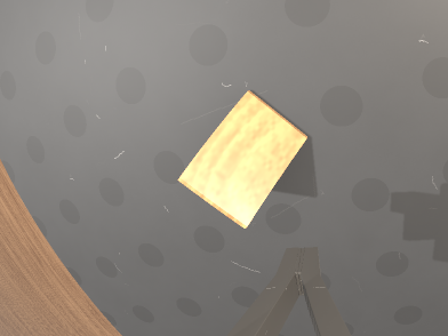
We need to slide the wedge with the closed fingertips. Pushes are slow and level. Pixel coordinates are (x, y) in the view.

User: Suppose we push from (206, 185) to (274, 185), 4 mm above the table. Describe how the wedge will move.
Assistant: It slides, and turns counterclockwise by about 30° (seen from above).
